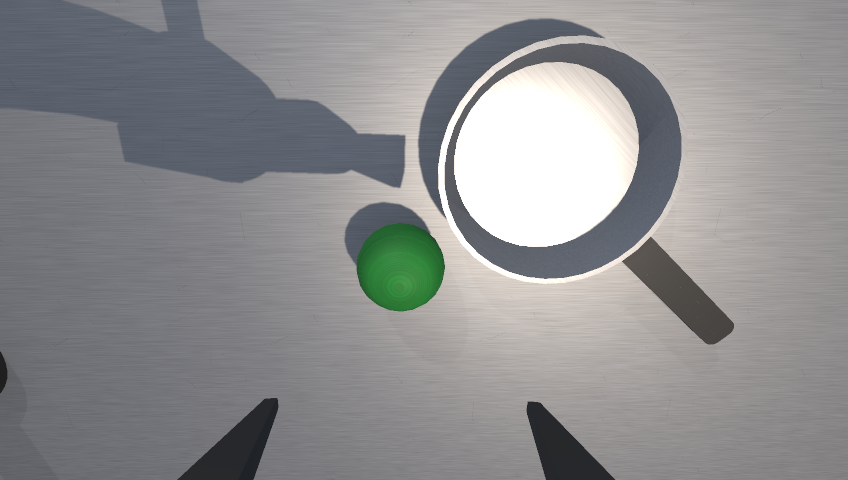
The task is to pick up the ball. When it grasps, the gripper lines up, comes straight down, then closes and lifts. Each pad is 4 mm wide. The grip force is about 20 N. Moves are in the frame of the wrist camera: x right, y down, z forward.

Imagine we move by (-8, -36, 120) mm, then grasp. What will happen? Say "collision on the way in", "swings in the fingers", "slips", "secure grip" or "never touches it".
secure grip
